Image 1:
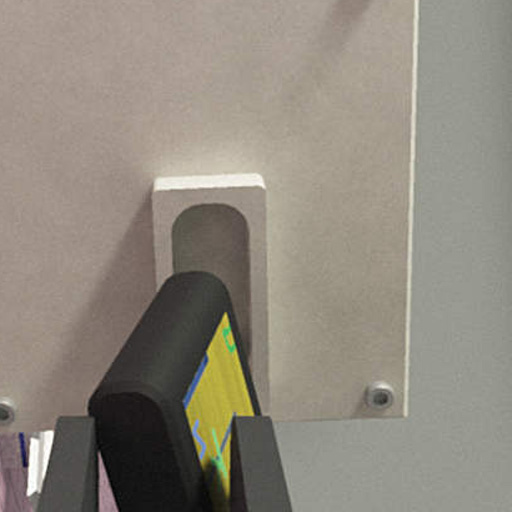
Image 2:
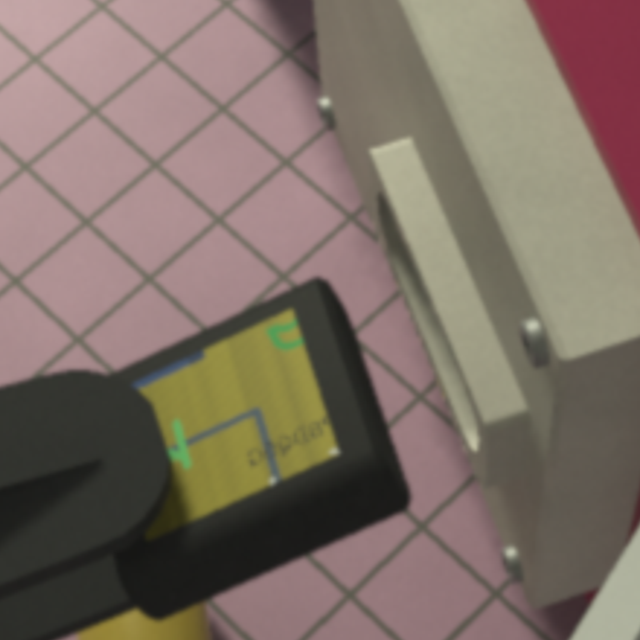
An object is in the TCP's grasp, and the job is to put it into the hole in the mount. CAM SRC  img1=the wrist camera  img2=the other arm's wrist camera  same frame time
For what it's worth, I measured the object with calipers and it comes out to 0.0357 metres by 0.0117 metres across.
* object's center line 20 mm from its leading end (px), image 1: (185, 438)
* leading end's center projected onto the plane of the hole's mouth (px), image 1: (213, 339)
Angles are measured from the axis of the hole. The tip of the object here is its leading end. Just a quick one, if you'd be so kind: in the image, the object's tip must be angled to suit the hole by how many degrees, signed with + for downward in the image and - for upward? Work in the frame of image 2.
+7°
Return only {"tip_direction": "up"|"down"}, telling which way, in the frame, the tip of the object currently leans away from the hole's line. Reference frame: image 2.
{"tip_direction": "up"}
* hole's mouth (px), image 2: (426, 319)
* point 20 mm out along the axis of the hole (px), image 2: (277, 367)
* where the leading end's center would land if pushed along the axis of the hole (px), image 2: (443, 361)
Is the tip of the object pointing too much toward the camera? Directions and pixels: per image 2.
Yes
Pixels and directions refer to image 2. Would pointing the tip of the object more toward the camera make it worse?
Yes
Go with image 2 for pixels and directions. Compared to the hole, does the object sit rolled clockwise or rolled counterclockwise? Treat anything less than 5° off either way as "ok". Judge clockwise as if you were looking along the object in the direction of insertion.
counterclockwise
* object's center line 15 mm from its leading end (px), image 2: (261, 435)
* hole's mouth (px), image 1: (212, 305)
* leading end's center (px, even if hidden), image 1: (216, 369)
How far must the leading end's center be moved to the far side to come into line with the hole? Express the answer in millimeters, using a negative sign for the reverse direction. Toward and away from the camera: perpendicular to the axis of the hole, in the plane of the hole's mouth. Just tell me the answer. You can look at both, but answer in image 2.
2.7
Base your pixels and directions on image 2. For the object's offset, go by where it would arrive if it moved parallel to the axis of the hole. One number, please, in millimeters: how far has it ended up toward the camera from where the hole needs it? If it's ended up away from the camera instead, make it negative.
+2.7 mm
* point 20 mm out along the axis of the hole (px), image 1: (218, 365)
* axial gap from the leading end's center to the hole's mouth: 10.1 mm
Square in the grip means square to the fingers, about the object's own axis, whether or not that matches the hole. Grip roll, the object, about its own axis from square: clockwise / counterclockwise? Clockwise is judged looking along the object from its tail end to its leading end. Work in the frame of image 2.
counterclockwise
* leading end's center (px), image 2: (367, 386)
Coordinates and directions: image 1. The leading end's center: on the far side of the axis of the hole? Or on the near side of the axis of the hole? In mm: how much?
6.4 mm to the far side
